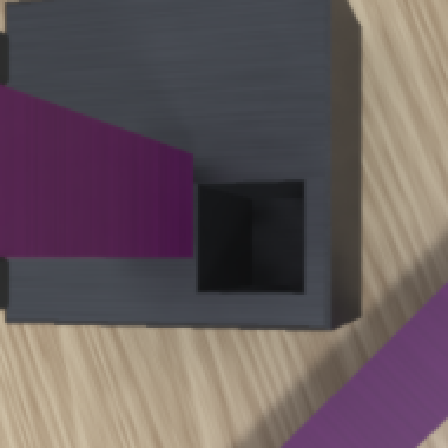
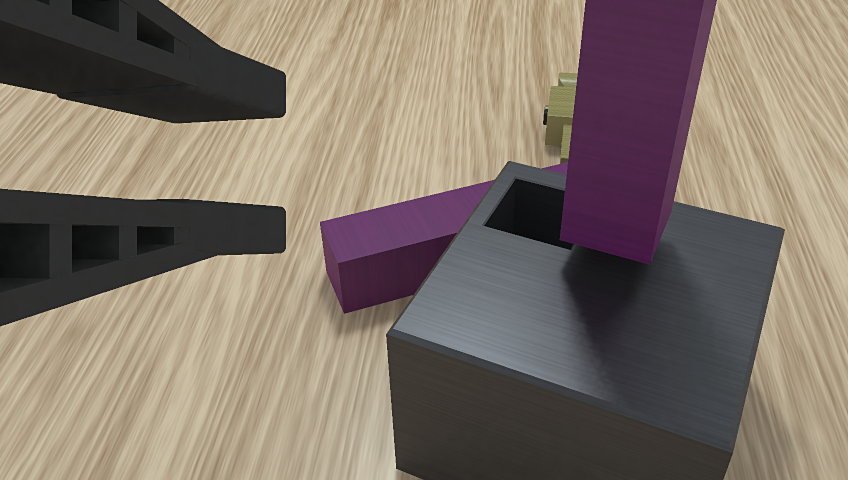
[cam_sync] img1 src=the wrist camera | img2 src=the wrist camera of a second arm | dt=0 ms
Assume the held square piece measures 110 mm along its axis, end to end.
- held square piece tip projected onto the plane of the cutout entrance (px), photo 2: [613, 246]
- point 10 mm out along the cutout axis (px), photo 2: [544, 181]
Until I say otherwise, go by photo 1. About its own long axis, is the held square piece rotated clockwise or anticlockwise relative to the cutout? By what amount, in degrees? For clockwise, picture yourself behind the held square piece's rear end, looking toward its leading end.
0°
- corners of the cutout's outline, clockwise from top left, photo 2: [516, 177], [597, 197], [570, 248], [483, 224]
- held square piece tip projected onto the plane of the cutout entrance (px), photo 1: [155, 208]
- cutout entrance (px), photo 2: [541, 211]
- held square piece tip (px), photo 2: [616, 225]
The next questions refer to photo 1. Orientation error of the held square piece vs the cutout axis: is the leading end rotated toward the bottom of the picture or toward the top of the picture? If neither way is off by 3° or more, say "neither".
neither
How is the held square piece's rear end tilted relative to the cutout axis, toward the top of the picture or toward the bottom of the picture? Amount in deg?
0°
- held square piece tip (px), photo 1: [144, 206]
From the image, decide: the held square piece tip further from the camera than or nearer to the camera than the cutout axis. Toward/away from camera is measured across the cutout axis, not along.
further
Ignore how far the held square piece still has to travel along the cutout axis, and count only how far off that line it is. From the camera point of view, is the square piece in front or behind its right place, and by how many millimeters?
Behind, 22.6 mm
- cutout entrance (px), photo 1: [248, 237]
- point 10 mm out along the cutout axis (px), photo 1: [237, 236]
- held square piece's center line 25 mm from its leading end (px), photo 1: [99, 200]
